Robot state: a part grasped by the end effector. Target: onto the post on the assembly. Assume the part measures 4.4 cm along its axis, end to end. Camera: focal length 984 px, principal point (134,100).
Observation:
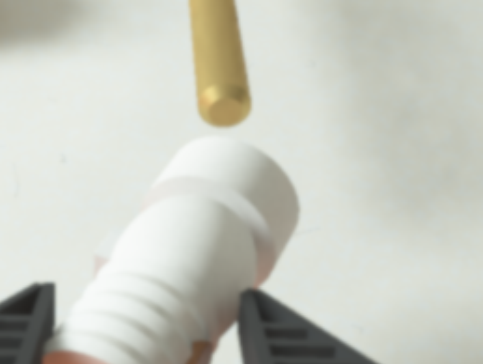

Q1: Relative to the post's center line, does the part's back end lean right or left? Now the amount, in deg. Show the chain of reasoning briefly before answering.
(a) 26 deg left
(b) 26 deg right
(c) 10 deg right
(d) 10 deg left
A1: Leading end at (233,194)
30 mm back along its center line: (146,327)
If it were straight, that would be at (252,350)
The difference has a component of 103.4 px left
At about 7.86 px/mm, that's 103.4 / 7.86 = 13.2 mm
Its back end leans asin(13.2 / 30) = 26° that way, so its leading end points right
Answer: a
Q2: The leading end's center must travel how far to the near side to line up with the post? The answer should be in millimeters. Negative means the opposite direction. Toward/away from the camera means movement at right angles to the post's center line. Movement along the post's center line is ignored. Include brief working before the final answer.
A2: Leading end at (233,194), post at (225,112)
Gap along the axis ≈ 27.0 mm
Pushed straight on, it lands at (221,93)
Its miss has a component of 19.2 px to the near side
Scale that way ≈ 4.67 px/mm
Offset = 19.2 / 4.67 = 4.1 mm
Answer: -4.1
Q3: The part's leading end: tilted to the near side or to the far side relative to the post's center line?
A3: far side
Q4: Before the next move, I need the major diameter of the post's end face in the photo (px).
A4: 35
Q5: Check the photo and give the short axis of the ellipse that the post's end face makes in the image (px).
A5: 28
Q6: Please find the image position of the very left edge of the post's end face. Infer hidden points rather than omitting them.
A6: (208,114)
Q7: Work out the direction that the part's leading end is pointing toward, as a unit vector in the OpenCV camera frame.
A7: [0.45, -0.50, 0.74]
